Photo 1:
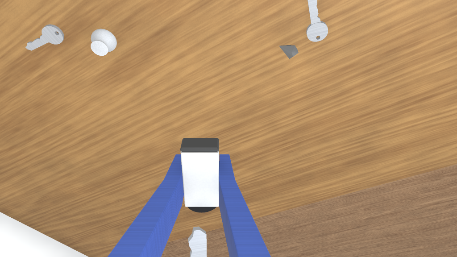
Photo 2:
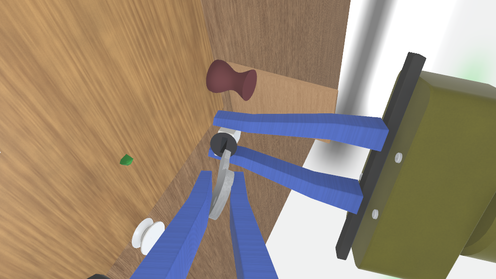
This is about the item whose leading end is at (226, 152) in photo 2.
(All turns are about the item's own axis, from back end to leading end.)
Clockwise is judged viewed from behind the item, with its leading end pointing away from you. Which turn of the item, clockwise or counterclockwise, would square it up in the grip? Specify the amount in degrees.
23.0° counterclockwise

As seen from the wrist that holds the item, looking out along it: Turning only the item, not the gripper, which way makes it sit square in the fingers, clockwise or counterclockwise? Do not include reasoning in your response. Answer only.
counterclockwise
